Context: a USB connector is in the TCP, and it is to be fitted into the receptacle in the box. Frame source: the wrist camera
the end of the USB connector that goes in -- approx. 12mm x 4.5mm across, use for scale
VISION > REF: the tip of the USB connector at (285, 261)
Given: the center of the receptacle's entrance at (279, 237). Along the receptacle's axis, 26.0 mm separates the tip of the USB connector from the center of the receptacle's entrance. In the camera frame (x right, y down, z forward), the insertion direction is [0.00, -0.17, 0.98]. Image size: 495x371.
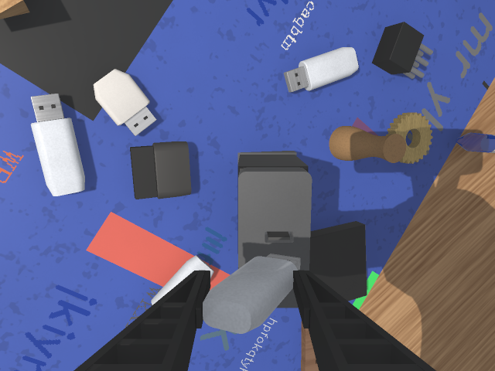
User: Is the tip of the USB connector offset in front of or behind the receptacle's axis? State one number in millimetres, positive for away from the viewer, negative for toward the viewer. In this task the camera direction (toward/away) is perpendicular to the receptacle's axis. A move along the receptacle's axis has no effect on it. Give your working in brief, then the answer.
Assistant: Tip at (285, 261), receptacle at (279, 237)
Gap along the axis ≈ 26.0 mm
Pushed straight in, it lands at (279, 239)
Its miss has a component of 2.6 px away from the viewer
Scale that way ≈ 2.19 px/mm
Offset = 2.6 / 2.19 = 1.2 mm
Final answer: 1.2

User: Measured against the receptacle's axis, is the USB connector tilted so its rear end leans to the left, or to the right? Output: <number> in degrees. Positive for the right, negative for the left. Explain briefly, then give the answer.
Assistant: Tip at (285, 261)
30 mm back along its center line: (253, 290)
If it were straight, that would be at (294, 297)
The difference has a component of 38.6 px to the left
At about 3.3 px/mm, that's 38.6 / 3.3 = 11.7 mm
Its rear end leans asin(11.7 / 30) = 23° that way, so its tip points to the right
Final answer: -23

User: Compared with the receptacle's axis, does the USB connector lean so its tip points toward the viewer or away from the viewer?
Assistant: away

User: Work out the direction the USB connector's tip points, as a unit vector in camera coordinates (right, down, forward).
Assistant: [0.41, -0.13, 0.90]

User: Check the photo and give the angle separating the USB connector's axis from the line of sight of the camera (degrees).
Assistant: 26 deg

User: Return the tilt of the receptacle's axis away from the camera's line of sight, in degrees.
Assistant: 18 deg

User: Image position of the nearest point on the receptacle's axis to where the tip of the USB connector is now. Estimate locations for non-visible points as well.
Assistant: (284, 258)
